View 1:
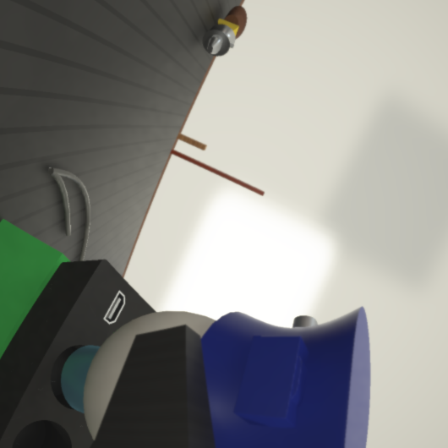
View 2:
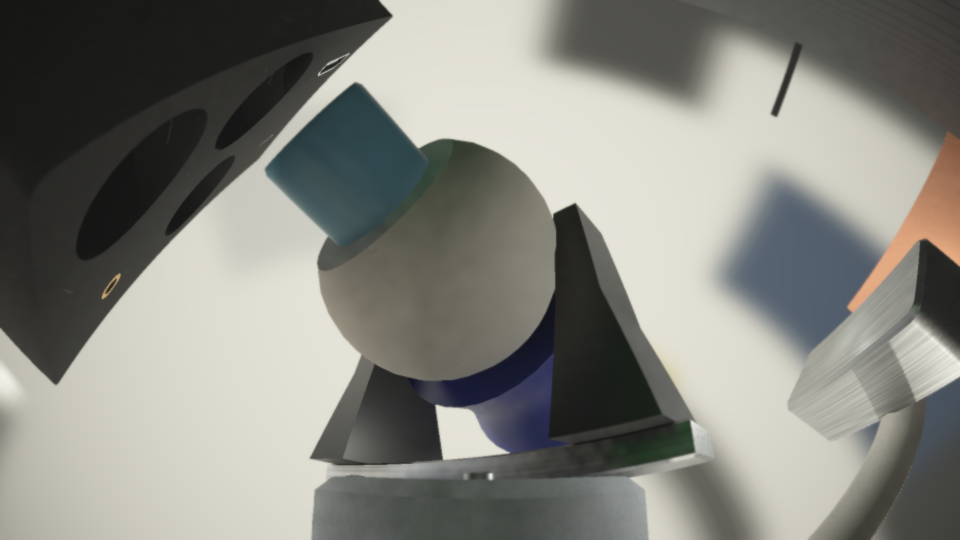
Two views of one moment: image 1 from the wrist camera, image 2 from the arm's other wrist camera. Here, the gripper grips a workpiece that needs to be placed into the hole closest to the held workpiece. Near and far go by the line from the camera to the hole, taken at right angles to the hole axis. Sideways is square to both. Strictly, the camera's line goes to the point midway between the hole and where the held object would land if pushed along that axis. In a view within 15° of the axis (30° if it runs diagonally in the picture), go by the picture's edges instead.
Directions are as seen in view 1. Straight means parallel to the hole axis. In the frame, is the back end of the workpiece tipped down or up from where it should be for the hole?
up
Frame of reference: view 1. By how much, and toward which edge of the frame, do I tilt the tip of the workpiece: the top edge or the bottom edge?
1.9° toward the top edge
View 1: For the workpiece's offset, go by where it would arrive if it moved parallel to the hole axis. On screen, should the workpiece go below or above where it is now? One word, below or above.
below
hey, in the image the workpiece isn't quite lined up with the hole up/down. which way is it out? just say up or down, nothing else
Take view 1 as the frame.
up
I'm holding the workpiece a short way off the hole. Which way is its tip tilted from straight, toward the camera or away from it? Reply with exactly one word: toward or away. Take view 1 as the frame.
toward
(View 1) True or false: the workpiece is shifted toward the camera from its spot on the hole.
True
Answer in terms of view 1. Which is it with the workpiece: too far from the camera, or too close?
Too close to the camera, 4 mm.
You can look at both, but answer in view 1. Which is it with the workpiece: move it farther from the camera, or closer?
Move it farther from the camera, 4 mm.
